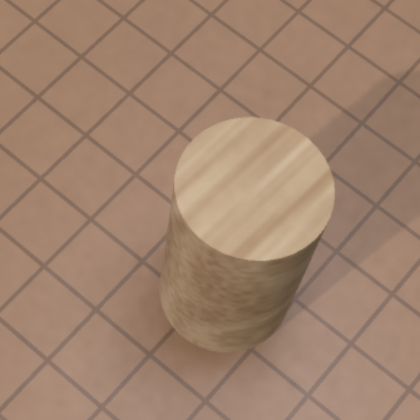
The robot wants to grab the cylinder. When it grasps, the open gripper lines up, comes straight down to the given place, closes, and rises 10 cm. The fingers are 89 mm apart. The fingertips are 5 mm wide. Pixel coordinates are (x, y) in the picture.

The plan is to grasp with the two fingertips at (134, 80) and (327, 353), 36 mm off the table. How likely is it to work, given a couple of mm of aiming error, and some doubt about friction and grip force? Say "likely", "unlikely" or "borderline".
likely
